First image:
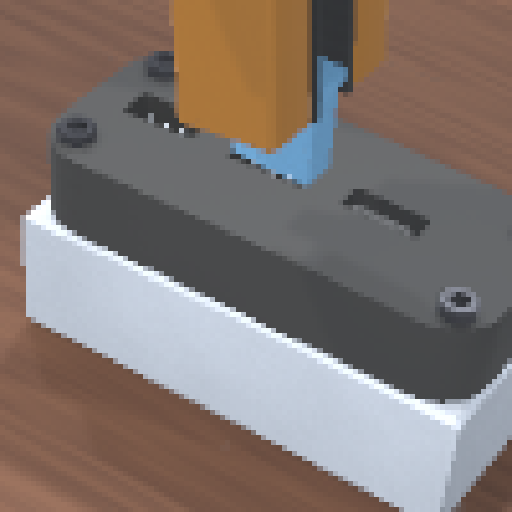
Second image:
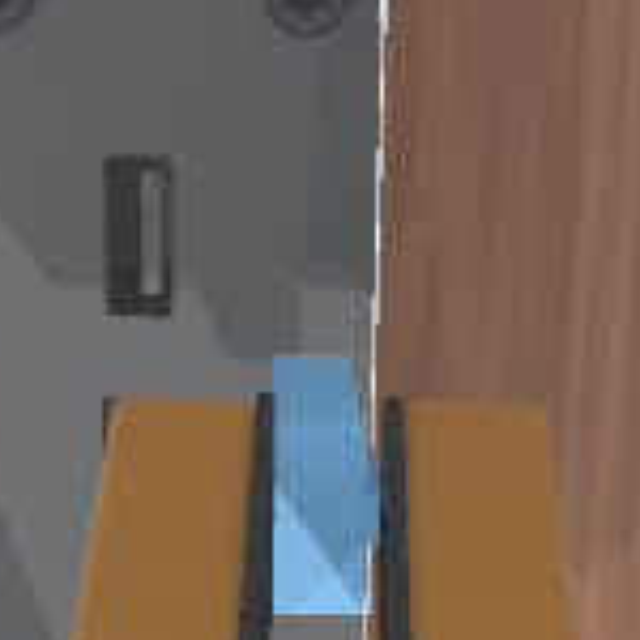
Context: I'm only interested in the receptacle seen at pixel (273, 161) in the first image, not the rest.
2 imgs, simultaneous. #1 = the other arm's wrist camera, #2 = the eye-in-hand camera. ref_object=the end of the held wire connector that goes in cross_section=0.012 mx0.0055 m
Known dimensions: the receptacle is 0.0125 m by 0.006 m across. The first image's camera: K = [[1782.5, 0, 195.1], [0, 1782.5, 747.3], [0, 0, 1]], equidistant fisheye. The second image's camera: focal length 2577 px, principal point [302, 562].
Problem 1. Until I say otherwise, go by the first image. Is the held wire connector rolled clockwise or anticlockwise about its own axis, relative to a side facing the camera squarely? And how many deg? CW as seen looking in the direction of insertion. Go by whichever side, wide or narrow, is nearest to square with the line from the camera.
clockwise, 29.2°

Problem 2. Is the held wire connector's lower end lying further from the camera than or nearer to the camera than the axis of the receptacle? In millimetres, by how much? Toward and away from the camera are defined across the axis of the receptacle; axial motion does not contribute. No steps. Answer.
nearer, 15.7 mm

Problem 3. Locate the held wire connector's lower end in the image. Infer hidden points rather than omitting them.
[281, 160]

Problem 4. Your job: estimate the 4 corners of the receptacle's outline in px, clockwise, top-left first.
[227, 155], [249, 137], [320, 168], [298, 187]

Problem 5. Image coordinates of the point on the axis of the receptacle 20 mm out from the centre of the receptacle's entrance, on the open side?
[284, 50]

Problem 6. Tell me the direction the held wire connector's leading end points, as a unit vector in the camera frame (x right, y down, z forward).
[-0.04, 0.51, 0.86]

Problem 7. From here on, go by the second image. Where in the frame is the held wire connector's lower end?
[308, 431]

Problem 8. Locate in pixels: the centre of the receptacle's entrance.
[141, 473]

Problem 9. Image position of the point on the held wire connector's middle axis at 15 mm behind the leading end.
[317, 506]

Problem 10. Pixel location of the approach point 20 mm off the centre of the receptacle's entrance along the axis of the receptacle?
[120, 580]

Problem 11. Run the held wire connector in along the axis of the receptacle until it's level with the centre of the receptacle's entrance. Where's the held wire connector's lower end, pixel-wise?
[311, 373]

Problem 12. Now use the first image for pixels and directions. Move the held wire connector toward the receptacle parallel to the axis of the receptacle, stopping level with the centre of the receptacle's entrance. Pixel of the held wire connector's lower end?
[274, 228]

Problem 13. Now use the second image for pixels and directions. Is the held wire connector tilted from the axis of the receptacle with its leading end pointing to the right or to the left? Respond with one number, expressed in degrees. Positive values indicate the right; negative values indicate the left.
-2.9

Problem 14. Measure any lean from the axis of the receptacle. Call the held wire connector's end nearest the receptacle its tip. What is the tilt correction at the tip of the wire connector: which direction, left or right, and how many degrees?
Right, 2.9°
